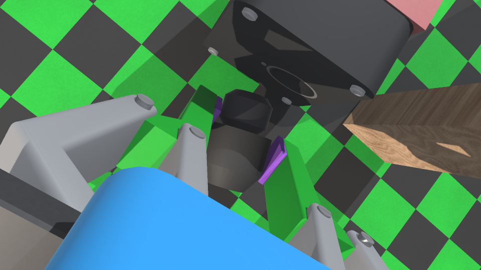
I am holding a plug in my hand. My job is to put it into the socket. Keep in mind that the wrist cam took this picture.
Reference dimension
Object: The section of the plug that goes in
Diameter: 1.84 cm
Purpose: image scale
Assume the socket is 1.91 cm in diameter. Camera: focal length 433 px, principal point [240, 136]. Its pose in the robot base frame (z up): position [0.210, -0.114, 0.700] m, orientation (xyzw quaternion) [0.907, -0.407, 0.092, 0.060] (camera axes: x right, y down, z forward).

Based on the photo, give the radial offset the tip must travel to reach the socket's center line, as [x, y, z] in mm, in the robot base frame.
[1.6, -9.4, 4.4]
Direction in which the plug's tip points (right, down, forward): [0.30, -0.95, 0.04]

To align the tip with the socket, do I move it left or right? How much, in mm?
10.3 mm right

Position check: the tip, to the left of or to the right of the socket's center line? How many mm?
10.3 mm left
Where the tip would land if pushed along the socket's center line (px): [266, 69]
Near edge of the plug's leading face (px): [252, 92]
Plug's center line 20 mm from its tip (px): [235, 146]
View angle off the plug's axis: 82°

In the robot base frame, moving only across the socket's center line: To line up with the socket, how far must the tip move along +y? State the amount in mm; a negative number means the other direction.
-9.4

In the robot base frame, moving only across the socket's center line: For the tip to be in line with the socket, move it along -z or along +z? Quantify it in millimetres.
4.4 mm +z
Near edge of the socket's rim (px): [295, 76]
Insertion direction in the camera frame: [0.52, -0.85, 0.08]
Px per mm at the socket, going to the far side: 0.7
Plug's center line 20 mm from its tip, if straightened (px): [222, 140]

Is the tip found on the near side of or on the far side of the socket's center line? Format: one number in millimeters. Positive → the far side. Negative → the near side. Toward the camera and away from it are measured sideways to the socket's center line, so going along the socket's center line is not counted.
2.4

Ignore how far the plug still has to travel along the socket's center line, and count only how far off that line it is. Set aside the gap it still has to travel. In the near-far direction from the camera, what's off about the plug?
It's too far from the camera.

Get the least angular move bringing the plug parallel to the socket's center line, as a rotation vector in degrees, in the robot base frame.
[0, 0, -14]
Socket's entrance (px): [291, 82]

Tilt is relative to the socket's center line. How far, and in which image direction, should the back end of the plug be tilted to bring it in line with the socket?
14° to the left

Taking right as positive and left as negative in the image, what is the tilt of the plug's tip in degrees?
-14°

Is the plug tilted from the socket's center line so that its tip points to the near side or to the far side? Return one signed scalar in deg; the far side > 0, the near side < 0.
-3
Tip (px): [251, 94]

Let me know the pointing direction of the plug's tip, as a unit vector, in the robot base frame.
[0.91, 0.41, -0.01]
